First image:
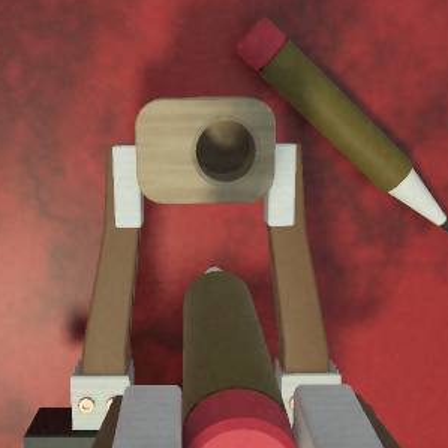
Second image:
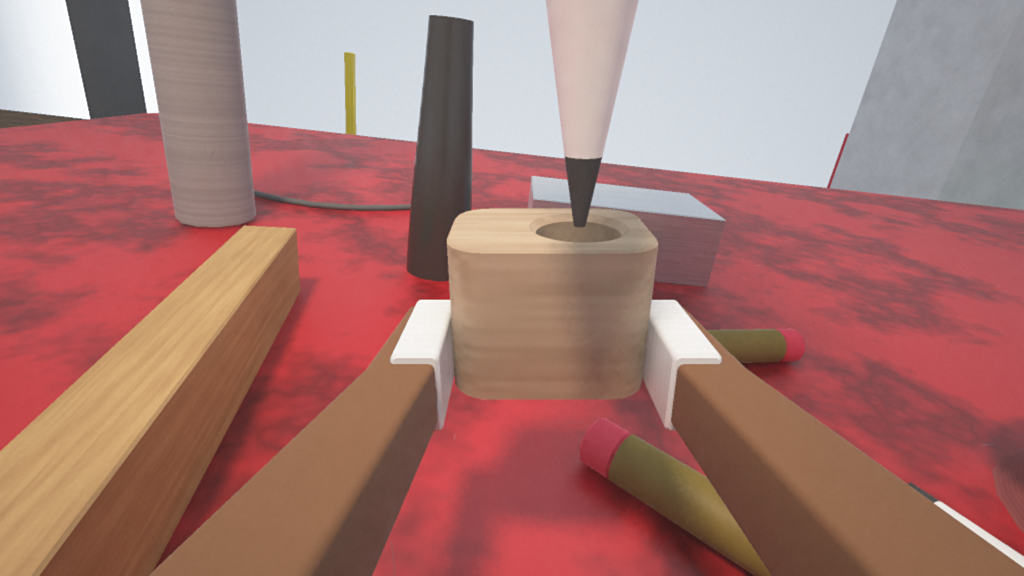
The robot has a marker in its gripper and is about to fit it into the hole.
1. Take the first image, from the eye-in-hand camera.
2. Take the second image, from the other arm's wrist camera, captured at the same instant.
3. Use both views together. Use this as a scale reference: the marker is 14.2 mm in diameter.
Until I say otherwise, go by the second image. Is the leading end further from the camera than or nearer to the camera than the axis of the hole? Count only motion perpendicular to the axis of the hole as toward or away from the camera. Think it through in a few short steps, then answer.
Leading end at (579, 225), hole at (578, 226)
Gap along the axis ≈ 8.4 mm
Pushed straight in, it lands at (576, 290)
Its miss has a component of 62.3 px nearer to the camera
Scale that way ≈ 2.26 px/mm
Offset = 62.3 / 2.26 = 27.6 mm
Answer: nearer
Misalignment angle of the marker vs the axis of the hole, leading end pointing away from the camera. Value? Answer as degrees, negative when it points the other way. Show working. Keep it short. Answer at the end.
Leading end at (579, 225)
20 mm back along its center line: (589, 36)
If it were straight, that would be at (589, 36)
The difference has a component of 0.0 px nearer to the camera
At about 0.6 px/mm, that's 0.0 / 0.6 = 0.0 mm
Its tail end leans asin(0.0 / 20) = 0° that way
Answer: 0
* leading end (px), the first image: (212, 267)
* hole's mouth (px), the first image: (226, 152)
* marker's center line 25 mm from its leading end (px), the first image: (216, 294)
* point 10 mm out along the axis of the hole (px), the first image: (228, 155)
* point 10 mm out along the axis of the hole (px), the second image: (581, 169)
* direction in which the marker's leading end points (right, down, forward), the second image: [0.00, 0.92, 0.39]
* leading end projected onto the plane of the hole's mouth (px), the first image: (211, 260)
